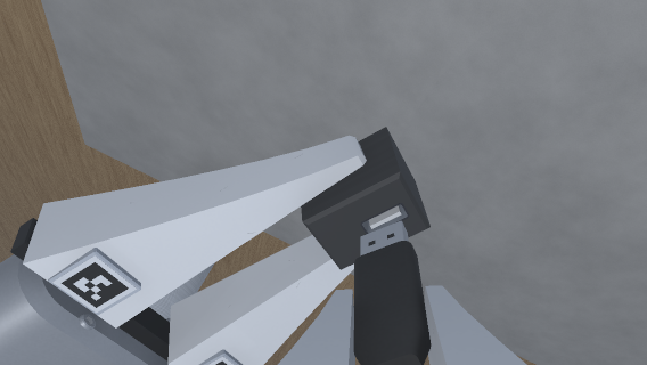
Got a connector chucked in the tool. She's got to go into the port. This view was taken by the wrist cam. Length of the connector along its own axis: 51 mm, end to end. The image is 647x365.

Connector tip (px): (383, 234)
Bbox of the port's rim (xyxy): [361, 204, 408, 235]

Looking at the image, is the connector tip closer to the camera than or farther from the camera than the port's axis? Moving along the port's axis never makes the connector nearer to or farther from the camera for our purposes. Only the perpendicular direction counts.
Closer

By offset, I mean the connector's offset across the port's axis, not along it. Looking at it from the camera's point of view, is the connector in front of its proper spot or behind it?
front
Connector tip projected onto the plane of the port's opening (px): (378, 210)
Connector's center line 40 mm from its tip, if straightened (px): (412, 351)
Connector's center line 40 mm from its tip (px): (391, 333)
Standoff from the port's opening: 10.6 mm
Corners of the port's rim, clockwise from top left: (361, 223), (400, 204), (408, 216), (369, 235)

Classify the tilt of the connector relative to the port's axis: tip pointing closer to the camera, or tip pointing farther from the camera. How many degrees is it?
Farther, 9.7 degrees

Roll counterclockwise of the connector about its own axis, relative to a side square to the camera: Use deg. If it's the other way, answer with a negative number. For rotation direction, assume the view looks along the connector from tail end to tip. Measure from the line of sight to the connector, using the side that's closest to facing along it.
+19.2
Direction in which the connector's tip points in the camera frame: [-0.03, -0.64, 0.77]

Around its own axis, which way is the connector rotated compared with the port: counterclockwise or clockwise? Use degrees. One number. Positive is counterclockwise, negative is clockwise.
-3.8
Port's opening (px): (384, 219)

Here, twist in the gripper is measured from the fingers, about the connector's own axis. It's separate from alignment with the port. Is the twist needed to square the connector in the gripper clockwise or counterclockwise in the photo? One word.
clockwise
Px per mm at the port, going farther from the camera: 2.8
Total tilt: 10.8 degrees
